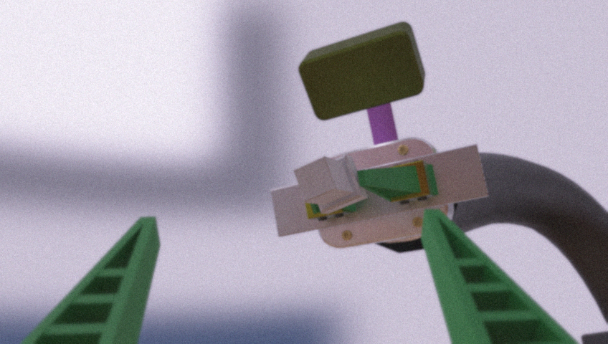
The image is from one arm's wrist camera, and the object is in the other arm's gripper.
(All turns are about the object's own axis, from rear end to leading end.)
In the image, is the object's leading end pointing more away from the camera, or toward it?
toward
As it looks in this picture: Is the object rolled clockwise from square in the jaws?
no
